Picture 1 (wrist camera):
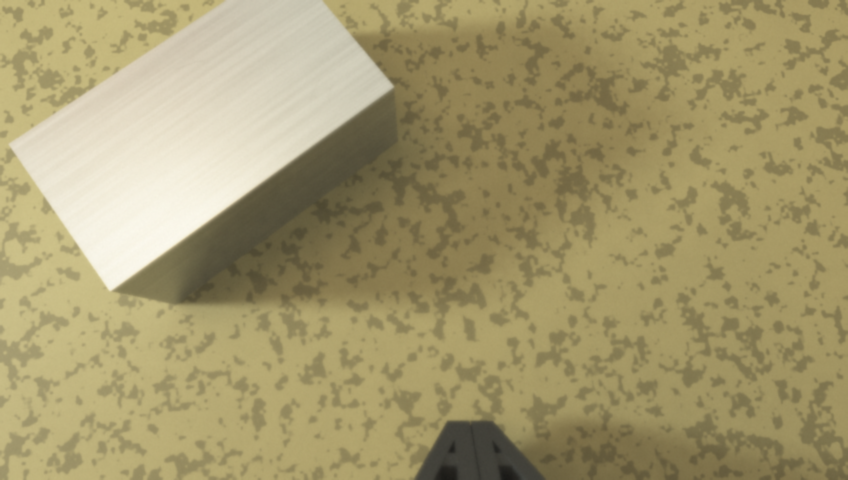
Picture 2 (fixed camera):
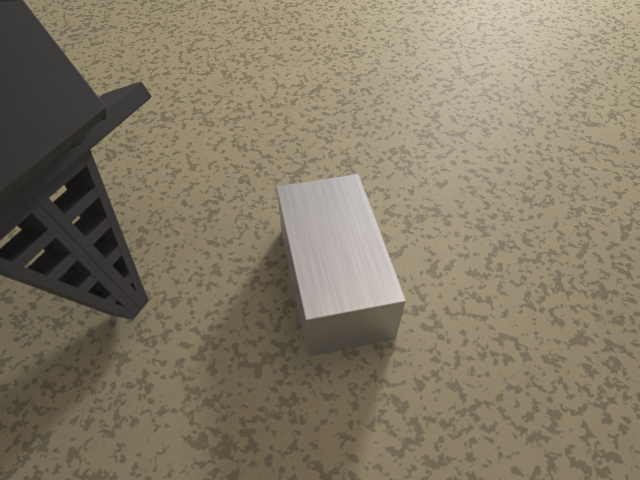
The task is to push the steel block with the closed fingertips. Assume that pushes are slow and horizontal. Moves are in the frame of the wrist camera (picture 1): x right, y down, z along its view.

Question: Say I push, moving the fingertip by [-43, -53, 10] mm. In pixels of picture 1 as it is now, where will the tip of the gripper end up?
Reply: [246, 164]

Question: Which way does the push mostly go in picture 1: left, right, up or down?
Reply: up

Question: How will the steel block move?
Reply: It slides along with almost no turn.

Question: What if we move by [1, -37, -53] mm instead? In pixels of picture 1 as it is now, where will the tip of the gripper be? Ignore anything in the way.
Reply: [533, 257]
